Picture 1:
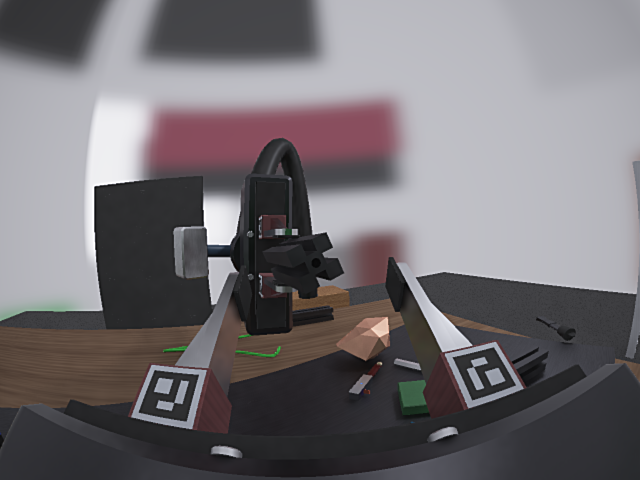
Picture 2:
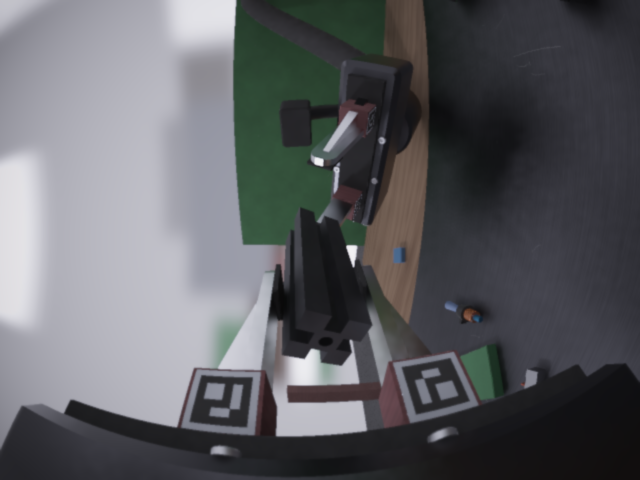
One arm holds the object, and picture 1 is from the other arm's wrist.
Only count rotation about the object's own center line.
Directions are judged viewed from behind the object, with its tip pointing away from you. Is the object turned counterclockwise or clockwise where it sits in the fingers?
clockwise
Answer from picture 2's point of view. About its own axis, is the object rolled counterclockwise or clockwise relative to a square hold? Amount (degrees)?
25° clockwise
